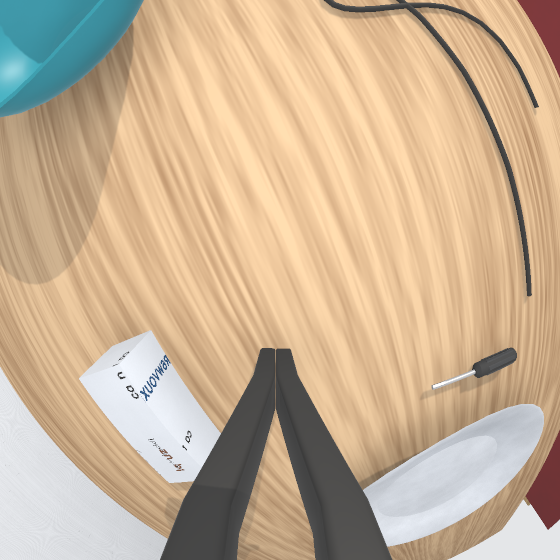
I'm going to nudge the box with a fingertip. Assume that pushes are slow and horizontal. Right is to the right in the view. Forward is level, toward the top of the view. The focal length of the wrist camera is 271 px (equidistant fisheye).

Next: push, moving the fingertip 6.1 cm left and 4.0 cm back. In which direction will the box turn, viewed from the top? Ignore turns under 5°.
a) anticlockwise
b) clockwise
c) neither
b

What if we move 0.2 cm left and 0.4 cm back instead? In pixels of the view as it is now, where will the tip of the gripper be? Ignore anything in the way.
[271, 372]
